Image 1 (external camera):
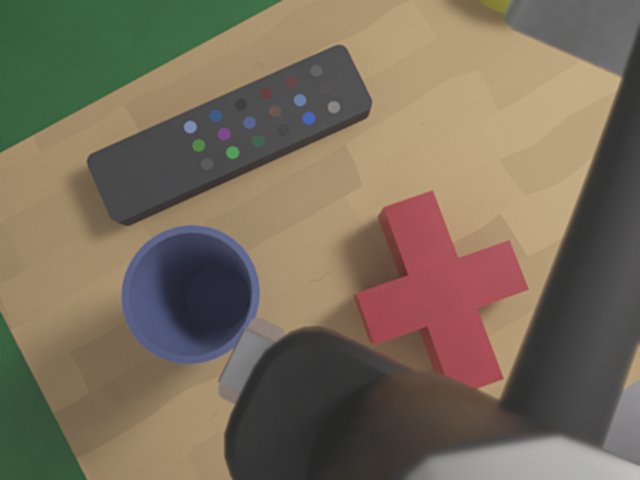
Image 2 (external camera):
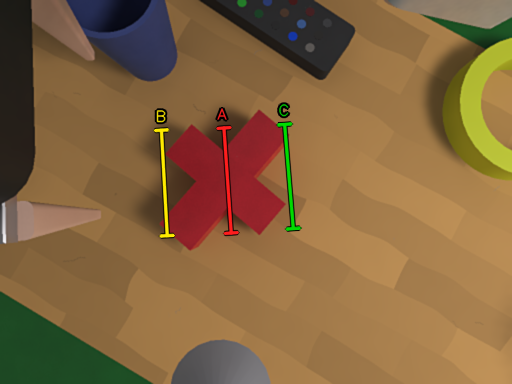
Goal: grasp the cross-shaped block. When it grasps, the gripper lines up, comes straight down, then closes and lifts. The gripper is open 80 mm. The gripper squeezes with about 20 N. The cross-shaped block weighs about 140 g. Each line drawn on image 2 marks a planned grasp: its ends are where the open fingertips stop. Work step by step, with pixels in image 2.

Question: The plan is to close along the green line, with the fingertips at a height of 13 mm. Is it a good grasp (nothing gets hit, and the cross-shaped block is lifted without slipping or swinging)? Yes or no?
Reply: Open fingertips: (284, 124) and (293, 228)
Way in: clear.
The fingers overlap it by 20 mm from their tips.
They meet a corner or a slope.
That's too steep for friction to hold.
Answer: No
